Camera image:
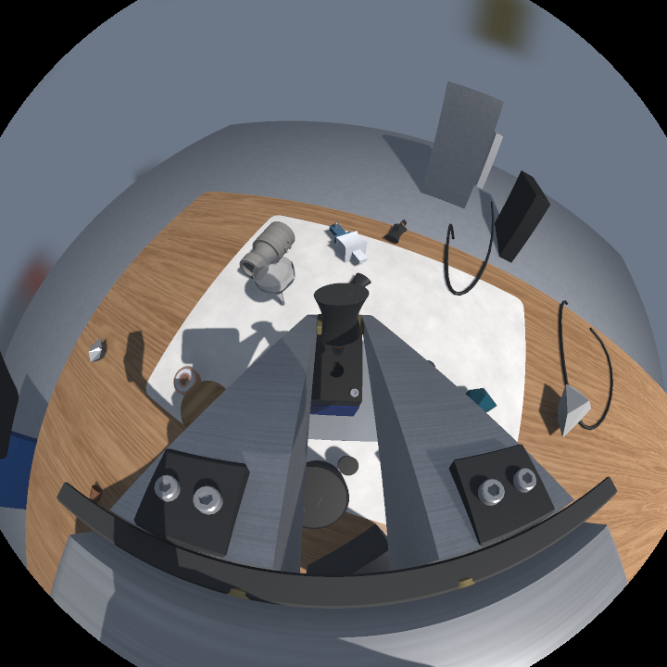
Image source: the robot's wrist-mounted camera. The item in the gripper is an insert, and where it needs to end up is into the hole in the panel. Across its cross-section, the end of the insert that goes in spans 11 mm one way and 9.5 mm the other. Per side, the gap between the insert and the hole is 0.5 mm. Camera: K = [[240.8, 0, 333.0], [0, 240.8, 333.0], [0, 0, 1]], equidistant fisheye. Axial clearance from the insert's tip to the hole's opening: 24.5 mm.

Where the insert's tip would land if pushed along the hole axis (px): x=337, y=363
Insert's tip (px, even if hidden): x=338, y=349

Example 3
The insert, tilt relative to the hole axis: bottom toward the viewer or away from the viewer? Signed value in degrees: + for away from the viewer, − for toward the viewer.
0
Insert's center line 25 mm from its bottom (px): x=339, y=329

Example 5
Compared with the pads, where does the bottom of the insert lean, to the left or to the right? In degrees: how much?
0°

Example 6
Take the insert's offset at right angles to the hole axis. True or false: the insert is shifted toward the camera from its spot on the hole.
False

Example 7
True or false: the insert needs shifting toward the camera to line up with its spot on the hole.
True

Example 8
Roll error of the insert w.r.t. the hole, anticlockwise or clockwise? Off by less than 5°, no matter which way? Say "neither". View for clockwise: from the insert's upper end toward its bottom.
Anticlockwise

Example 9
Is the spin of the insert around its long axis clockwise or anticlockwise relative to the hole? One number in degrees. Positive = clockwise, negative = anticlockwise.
-8
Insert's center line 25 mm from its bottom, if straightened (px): x=339, y=329
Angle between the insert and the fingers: 57°
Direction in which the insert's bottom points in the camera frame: [-0.01, 0.46, 0.89]
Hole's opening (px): x=336, y=370
